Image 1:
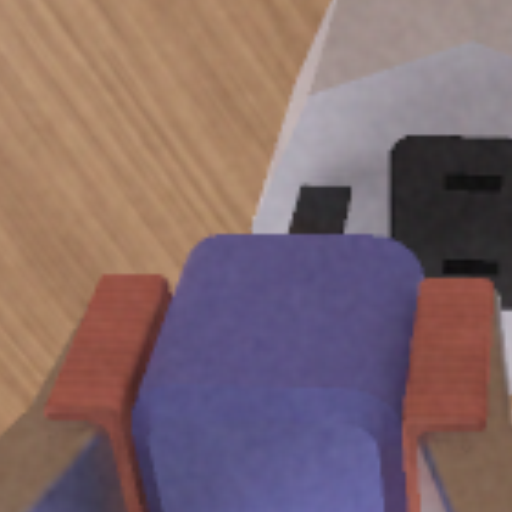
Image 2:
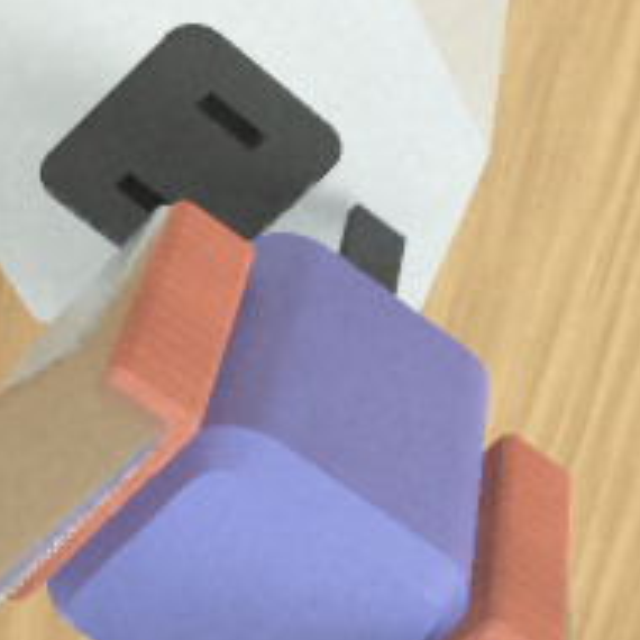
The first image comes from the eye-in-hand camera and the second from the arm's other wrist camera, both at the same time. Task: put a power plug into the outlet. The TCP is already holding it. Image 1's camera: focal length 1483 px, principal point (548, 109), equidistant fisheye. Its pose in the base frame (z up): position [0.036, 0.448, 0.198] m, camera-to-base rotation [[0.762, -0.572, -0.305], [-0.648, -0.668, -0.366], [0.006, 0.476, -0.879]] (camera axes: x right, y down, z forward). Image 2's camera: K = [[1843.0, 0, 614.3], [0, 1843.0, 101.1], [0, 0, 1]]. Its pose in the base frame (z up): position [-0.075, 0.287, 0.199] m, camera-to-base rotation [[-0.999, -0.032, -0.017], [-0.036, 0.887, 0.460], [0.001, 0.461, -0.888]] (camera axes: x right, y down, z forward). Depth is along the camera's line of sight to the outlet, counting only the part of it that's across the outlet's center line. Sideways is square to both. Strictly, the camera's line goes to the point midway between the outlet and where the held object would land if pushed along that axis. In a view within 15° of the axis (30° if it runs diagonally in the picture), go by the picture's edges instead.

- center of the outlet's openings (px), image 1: (471, 226)
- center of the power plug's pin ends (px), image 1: (330, 232)
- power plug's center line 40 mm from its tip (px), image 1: (284, 437)
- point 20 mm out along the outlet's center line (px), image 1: (465, 320)
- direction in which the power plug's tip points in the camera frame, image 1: [0.00, -0.47, 0.88]
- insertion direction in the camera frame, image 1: [-0.01, -0.48, 0.88]
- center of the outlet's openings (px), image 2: (190, 161)
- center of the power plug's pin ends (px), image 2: (338, 262)
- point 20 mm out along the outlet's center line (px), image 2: (144, 271)
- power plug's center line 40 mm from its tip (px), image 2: (274, 528)
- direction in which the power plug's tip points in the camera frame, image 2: [0.00, -0.47, 0.88]
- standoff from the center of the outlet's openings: 0 mm
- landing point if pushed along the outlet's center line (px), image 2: (338, 261)
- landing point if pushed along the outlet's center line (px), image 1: (330, 231)
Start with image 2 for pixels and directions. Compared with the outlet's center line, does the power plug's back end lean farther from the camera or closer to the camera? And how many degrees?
farther, 1°
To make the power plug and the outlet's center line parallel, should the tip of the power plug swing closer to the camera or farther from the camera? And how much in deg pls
farther, 1°
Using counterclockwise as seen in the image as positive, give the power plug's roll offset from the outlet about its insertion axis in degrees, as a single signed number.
3
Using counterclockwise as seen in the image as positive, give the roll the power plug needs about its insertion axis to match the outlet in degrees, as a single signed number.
-3
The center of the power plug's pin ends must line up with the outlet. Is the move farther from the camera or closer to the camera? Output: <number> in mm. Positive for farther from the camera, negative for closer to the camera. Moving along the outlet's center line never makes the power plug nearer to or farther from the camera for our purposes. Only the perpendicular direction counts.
-6
